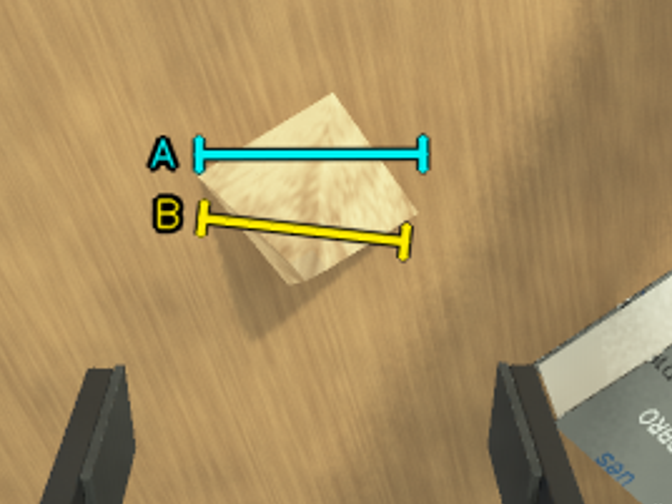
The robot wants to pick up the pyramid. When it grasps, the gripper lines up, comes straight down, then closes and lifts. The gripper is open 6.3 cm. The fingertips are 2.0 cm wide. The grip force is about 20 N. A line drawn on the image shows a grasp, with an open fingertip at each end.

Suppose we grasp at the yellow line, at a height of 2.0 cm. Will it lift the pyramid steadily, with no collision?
No.
